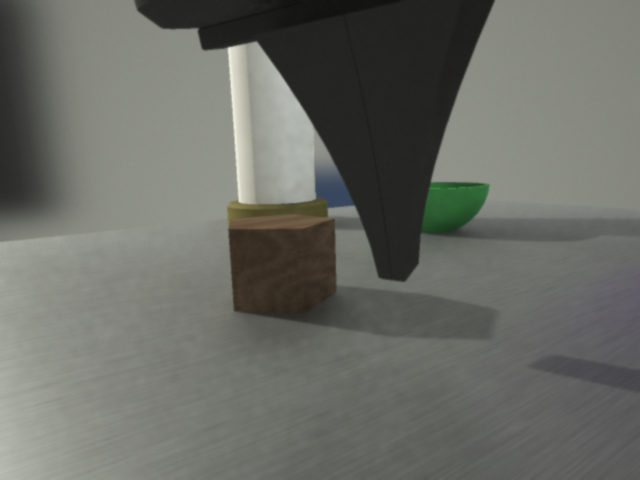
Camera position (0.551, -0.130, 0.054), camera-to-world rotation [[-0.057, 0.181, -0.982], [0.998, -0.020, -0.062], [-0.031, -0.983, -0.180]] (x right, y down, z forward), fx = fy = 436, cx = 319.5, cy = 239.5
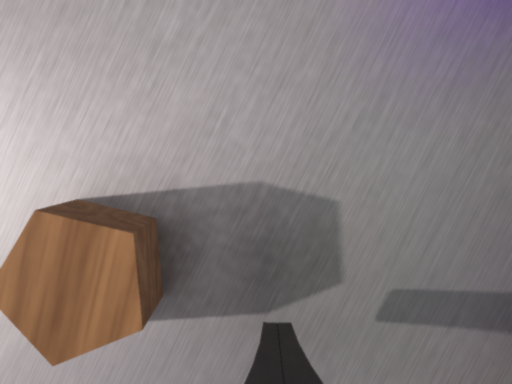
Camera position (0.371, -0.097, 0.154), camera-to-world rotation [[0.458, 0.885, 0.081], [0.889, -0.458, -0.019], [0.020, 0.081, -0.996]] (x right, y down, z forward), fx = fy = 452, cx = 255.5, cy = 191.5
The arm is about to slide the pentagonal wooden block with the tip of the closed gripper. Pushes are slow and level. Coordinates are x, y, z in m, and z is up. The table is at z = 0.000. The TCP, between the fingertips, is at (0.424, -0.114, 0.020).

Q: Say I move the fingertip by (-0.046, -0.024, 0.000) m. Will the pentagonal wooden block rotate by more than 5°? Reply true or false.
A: true
